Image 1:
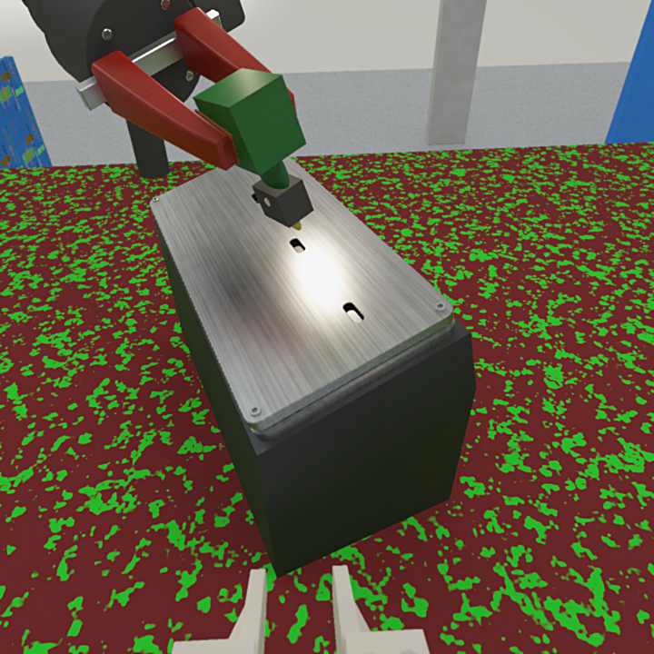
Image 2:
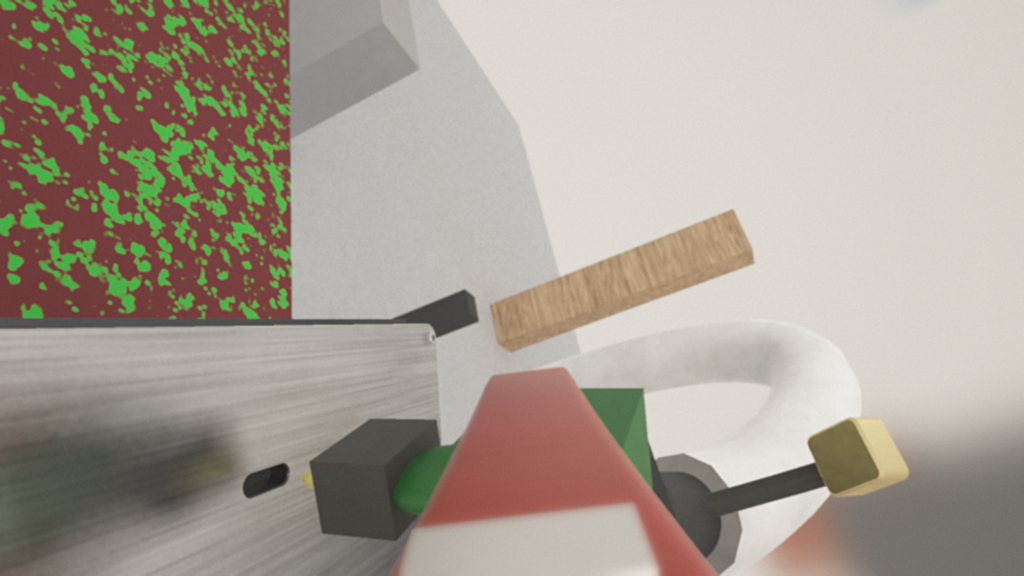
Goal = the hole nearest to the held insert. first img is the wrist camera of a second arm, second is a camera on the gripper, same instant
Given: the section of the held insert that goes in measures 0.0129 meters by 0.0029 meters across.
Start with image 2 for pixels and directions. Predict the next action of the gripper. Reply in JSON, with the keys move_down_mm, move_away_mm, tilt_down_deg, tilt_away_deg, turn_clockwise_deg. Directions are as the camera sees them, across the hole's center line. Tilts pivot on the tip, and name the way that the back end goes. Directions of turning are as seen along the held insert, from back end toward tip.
{"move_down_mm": 2.4, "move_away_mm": -1.2, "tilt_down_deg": -2, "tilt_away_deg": 1, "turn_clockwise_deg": 13}
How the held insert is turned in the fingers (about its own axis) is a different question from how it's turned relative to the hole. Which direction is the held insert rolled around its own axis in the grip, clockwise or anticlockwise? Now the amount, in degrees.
clockwise, 2 deg
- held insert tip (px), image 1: (295, 227)
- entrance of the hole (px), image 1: (297, 245)
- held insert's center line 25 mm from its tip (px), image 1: (277, 186)
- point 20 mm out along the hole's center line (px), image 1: (285, 215)
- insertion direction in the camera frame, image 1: [0.26, 0.67, 0.70]
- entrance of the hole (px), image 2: (267, 479)
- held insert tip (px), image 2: (315, 470)
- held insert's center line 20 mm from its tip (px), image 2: (390, 474)
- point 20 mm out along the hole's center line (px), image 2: (340, 481)
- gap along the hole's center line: 12.2 mm
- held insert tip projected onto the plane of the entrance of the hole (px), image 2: (272, 469)
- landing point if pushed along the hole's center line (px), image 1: (301, 245)
